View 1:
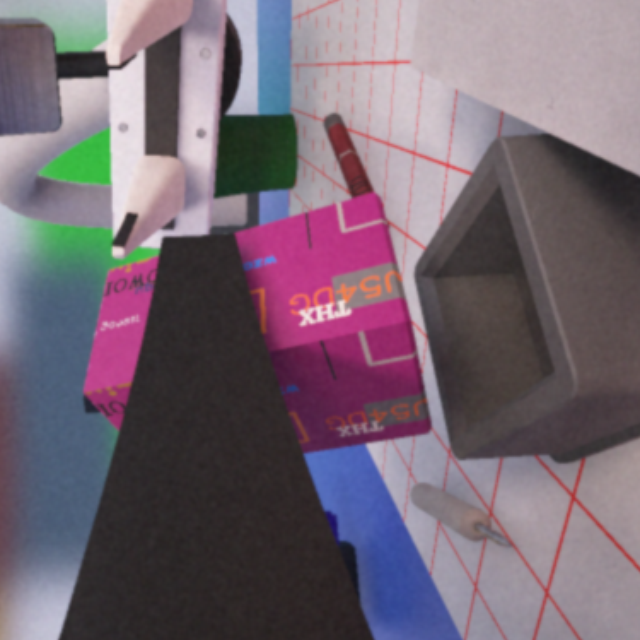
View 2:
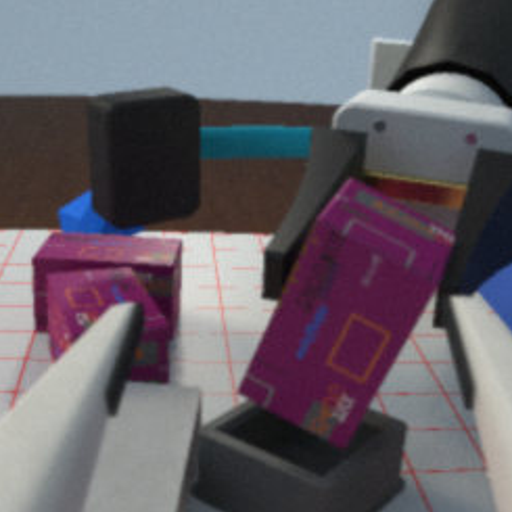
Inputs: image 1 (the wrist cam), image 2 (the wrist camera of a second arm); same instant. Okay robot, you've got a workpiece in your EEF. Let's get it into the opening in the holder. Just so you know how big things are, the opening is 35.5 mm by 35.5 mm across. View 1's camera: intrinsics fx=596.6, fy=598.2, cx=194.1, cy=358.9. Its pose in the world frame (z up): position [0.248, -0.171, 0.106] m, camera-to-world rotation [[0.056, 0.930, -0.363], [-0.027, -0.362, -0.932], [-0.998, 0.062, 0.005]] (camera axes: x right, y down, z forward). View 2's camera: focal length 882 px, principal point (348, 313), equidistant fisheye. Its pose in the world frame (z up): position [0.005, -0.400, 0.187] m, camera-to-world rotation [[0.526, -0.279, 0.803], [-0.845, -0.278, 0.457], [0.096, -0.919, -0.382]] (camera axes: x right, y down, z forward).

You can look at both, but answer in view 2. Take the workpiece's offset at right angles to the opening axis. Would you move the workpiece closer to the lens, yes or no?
No

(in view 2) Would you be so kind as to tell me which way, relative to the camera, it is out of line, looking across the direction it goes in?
Toward the camera

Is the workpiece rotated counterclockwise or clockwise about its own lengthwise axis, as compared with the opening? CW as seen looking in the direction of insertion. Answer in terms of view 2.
Counterclockwise

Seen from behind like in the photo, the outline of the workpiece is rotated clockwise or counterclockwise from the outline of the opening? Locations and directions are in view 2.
counterclockwise

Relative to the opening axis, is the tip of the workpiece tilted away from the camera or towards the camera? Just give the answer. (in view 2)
Away

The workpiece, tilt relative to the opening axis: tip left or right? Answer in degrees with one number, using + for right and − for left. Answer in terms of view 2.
-18

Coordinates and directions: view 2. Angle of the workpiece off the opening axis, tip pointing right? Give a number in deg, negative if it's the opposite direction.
-18
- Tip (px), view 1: (407, 312)
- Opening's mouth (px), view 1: (473, 315)
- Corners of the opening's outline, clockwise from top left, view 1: (491, 180), (546, 369), (457, 428), (424, 278)
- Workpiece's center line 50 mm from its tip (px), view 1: (172, 365)
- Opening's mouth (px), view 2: (305, 426)
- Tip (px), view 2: (306, 392)
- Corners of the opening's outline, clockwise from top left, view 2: (223, 428), (291, 388), (385, 424), (322, 472)
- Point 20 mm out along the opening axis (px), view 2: (310, 368)
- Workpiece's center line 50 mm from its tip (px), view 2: (376, 256)
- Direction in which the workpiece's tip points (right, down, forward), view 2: [-0.40, 0.77, 0.50]
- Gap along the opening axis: 12.5 mm
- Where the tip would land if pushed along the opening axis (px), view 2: (303, 428)
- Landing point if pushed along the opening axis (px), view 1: (471, 308)

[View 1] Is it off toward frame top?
Yes

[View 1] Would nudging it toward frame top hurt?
Yes
